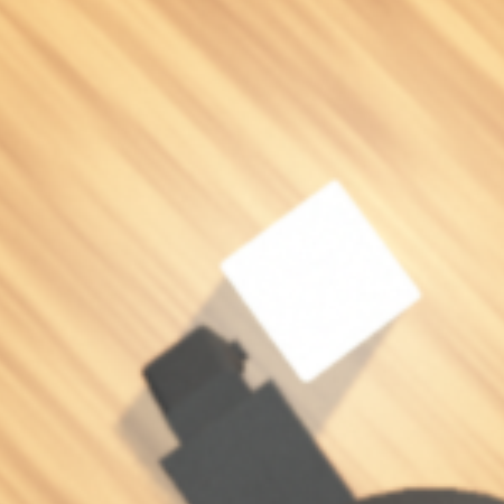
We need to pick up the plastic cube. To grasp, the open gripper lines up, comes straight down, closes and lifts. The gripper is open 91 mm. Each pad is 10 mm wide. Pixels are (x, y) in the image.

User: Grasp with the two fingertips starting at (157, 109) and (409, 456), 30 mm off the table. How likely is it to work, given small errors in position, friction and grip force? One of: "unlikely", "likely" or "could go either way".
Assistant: could go either way
